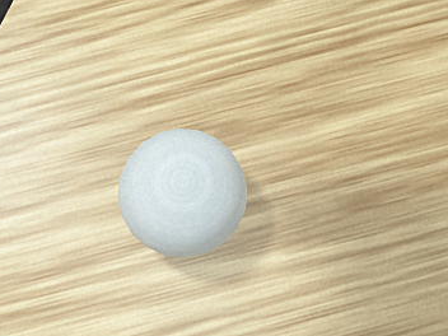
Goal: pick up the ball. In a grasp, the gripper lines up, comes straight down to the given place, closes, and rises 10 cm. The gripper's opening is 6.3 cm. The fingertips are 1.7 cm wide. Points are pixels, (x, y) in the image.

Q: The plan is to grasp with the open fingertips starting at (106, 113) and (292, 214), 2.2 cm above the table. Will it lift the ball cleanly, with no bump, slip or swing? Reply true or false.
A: true
